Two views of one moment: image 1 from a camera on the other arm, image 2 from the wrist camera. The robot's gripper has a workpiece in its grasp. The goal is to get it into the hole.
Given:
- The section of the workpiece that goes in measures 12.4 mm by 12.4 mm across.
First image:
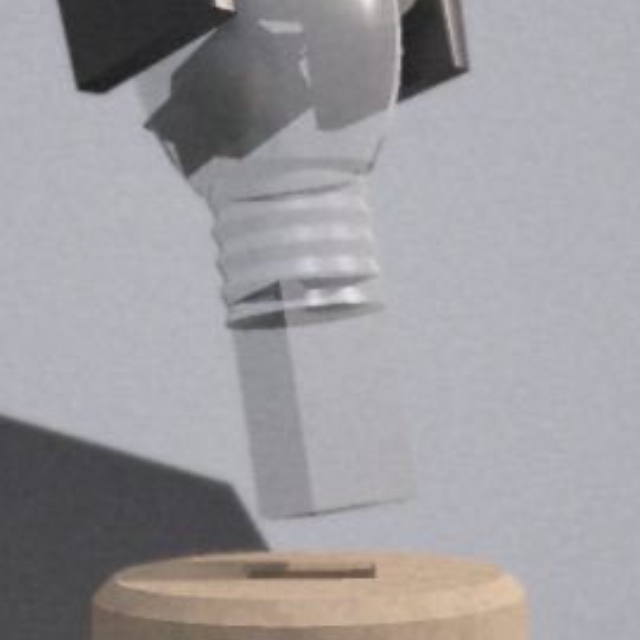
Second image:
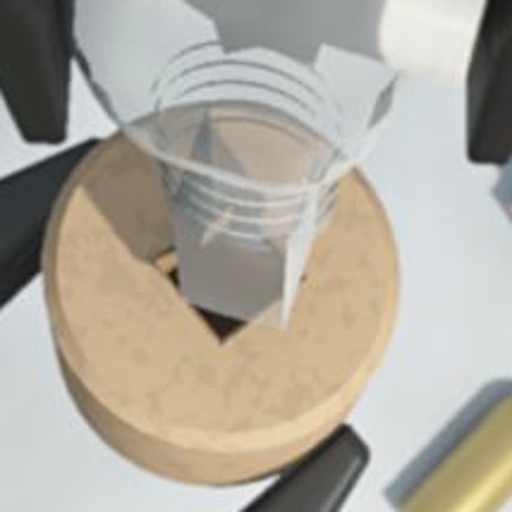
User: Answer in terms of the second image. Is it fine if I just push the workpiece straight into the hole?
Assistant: Not yet. Swing the workpiece's rear end 5 degrees right and 6 degrees closer to the camera, pivoting on its tip. Twist it 32 degrees clockwise, as seen from its rear end. Move the workpiece 2.5 mm left and 2.2 mm farther from the camera. Then guide it straight in.
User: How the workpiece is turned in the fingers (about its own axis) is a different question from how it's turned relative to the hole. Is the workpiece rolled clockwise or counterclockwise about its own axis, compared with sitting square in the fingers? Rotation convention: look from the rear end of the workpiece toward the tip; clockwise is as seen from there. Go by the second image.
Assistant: clockwise
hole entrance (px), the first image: [307, 570]
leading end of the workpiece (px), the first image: [337, 510]
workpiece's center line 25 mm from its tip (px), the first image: [301, 280]
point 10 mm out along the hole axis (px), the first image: [305, 473]
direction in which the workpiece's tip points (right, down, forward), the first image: [0.15, 0.97, -0.19]
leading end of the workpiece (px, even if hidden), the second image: [247, 272]
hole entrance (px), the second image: [227, 266]
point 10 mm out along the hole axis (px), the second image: [232, 238]
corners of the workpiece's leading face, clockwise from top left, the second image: [215, 213], [310, 243], [280, 331], [184, 301]
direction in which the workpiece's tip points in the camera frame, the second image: [-0.06, 0.20, 0.98]
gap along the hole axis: 6.2 mm
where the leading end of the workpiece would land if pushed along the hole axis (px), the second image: [244, 288]
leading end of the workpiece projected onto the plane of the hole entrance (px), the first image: [339, 570]
